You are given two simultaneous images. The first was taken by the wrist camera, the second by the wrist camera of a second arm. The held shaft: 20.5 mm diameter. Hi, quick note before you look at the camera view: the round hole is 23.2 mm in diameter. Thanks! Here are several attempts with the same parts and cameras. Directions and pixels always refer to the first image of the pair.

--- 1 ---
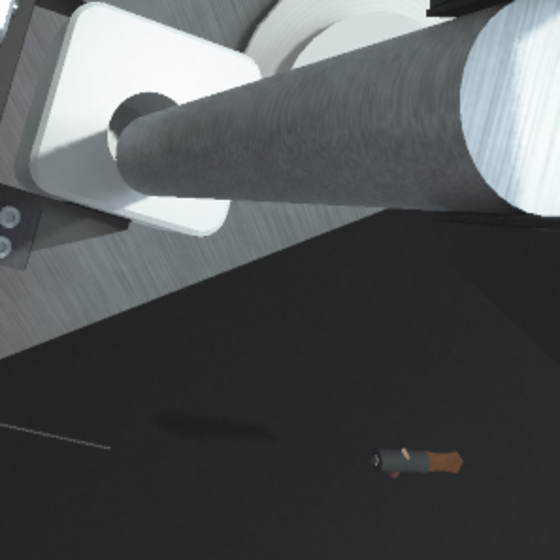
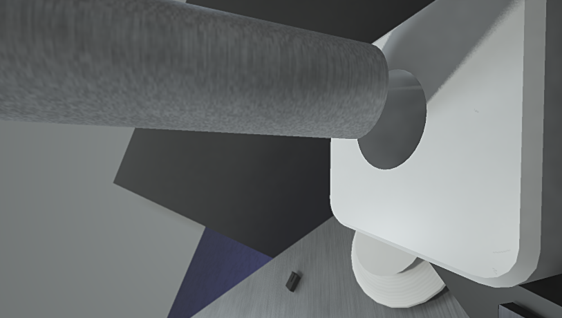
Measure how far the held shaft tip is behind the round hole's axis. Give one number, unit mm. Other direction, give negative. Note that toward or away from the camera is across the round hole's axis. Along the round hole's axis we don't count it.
-2
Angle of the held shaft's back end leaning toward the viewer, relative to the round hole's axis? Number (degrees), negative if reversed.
0.0
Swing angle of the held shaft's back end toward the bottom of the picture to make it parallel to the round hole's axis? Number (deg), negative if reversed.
0.1
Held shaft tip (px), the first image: x=154, y=155

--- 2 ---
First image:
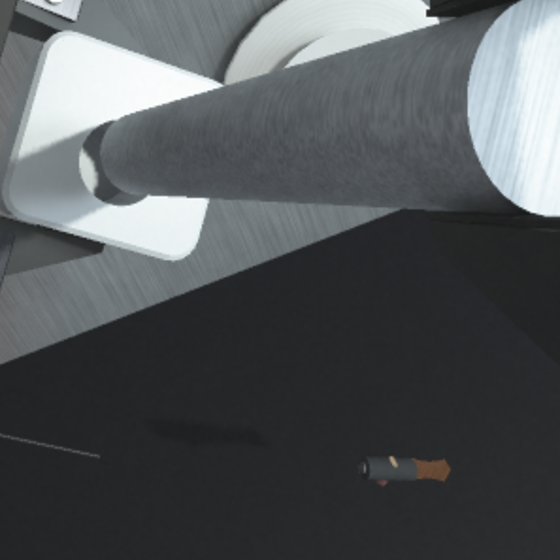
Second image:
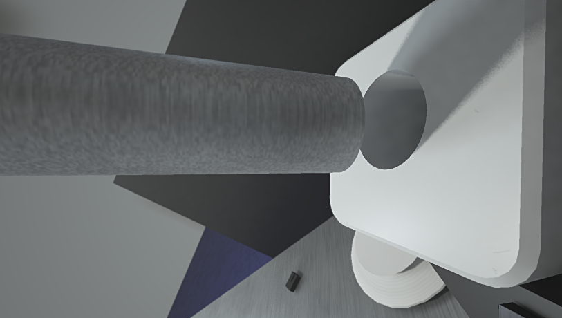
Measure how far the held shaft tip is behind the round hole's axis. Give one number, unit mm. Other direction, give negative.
1
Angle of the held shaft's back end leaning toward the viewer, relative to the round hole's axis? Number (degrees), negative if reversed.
-2.2
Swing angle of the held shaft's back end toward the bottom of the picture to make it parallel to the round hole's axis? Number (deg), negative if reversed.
-0.4
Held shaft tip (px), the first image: x=139, y=153
